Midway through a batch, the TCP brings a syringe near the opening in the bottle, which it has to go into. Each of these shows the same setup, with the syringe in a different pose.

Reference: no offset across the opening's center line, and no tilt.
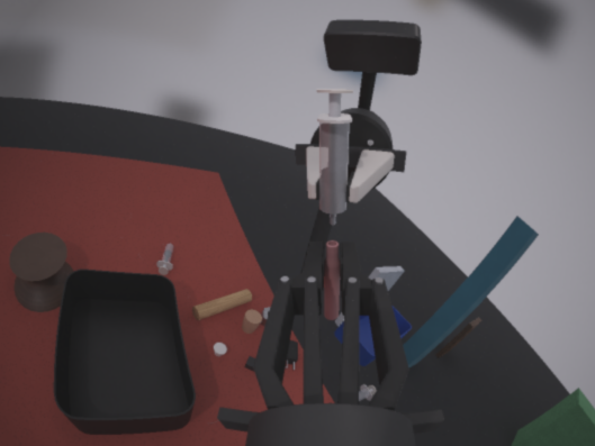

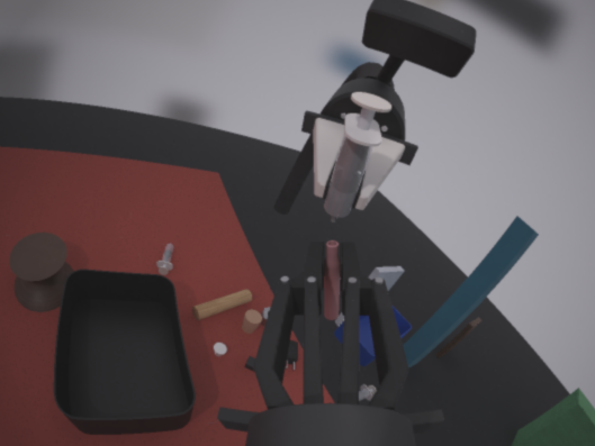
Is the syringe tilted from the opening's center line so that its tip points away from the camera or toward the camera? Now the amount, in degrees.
16° away
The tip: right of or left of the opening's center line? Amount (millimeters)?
0 mm
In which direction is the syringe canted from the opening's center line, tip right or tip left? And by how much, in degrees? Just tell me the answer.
12° left
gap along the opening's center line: 16 mm

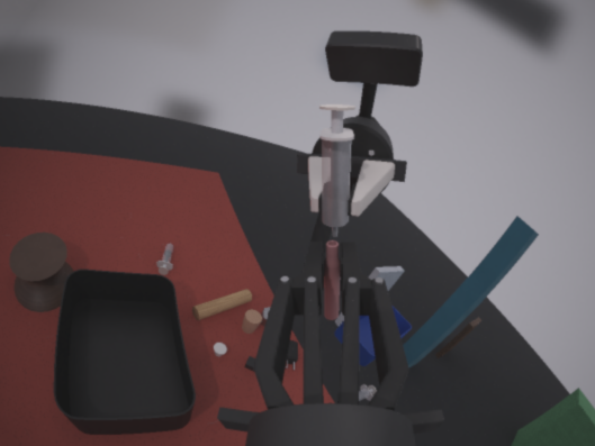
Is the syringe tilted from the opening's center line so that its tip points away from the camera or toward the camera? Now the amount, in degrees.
0°
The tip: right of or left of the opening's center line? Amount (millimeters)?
1 mm right
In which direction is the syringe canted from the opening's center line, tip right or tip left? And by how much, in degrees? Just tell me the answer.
0°
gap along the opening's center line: 6 mm

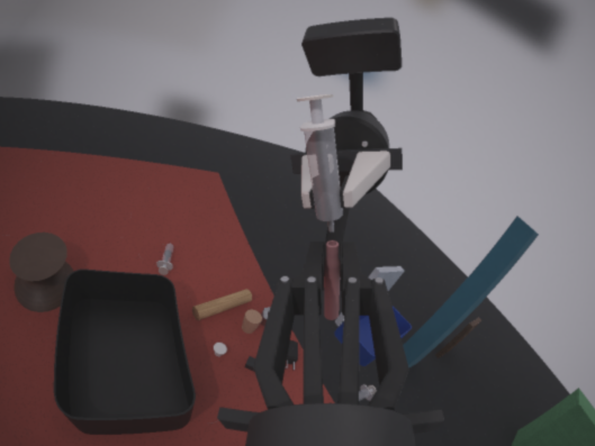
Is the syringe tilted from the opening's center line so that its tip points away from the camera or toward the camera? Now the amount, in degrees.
1° toward
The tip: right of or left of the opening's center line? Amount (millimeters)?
1 mm left
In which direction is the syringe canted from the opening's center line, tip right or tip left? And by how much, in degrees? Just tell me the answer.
7° right
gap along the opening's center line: 12 mm

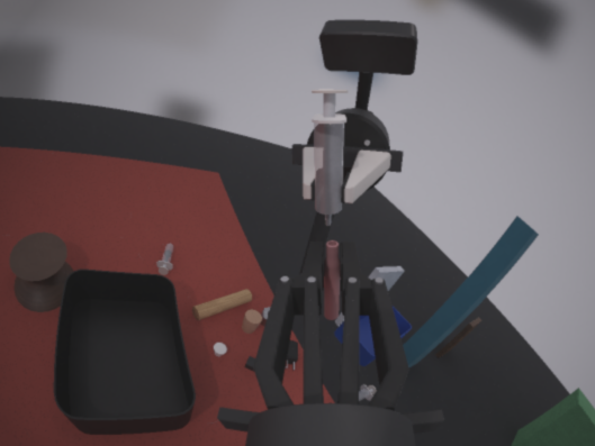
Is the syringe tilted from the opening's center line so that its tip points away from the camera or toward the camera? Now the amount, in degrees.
0°
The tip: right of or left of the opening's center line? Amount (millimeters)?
3 mm left
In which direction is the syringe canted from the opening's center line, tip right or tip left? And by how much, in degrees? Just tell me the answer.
0°
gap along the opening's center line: 15 mm

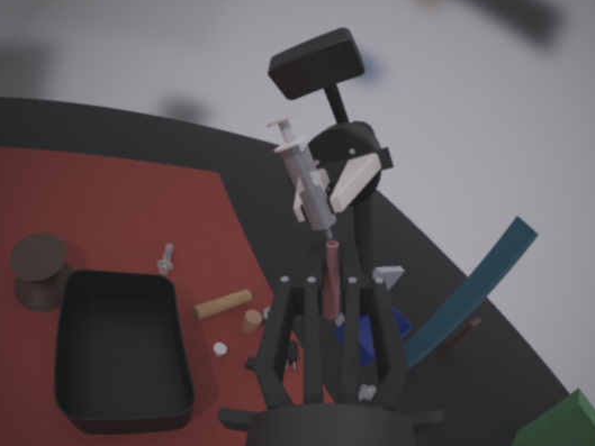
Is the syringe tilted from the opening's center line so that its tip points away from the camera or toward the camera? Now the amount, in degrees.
5° toward
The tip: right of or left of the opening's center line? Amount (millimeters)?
2 mm left
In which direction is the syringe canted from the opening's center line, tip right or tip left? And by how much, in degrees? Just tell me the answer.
21° right
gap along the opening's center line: 3 mm

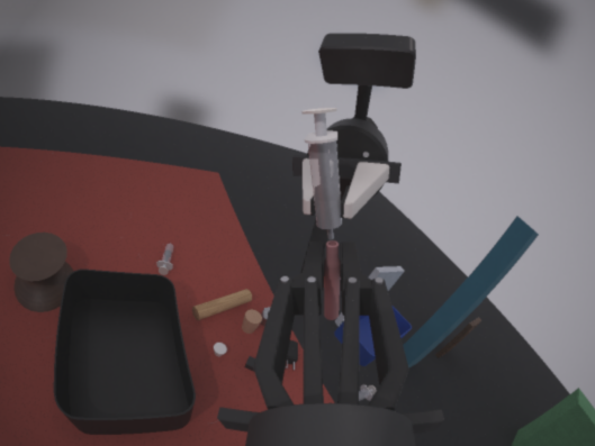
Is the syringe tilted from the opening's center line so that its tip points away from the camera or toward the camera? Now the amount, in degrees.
2° toward
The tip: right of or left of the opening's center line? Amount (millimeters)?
1 mm left
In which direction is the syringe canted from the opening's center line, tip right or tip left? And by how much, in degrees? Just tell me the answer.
5° right
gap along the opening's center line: 4 mm

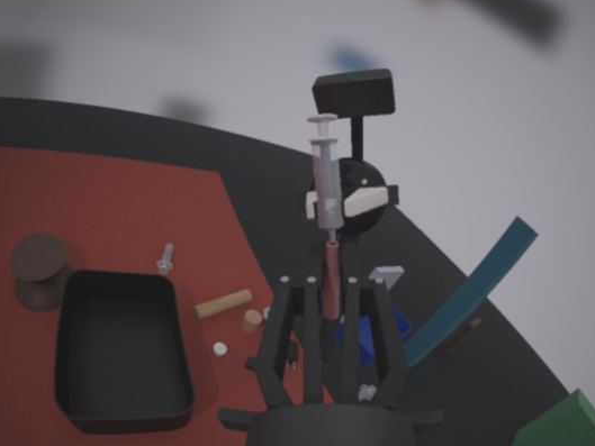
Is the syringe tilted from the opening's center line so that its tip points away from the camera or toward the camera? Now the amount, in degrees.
19° toward
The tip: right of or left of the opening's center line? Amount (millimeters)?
0 mm
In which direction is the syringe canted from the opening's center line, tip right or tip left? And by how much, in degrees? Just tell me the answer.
6° right
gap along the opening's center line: 1 mm
